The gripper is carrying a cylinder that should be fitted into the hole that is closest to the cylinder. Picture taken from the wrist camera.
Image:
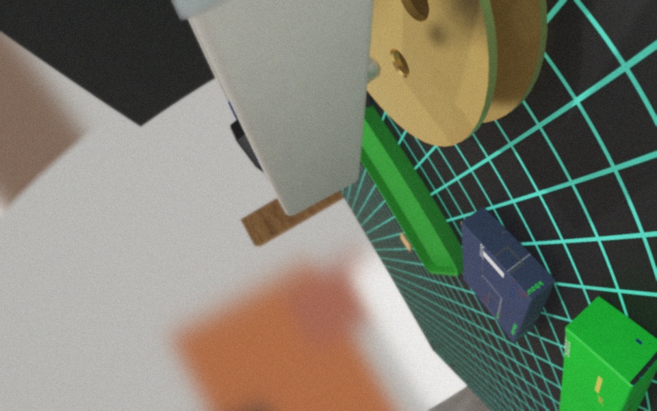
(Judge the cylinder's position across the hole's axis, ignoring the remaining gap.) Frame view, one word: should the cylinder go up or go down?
down
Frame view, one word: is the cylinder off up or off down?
up
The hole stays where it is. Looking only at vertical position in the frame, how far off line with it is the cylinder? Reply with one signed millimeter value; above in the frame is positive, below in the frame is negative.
+3.7 mm
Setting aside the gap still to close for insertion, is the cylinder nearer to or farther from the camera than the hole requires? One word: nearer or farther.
nearer
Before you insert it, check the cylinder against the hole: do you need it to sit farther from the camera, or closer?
Farther
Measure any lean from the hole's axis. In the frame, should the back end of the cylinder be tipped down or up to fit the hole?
up
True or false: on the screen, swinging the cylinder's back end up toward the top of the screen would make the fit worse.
False
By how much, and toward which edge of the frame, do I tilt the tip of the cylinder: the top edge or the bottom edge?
6° toward the bottom edge
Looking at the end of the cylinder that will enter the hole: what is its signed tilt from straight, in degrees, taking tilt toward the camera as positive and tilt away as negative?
2°
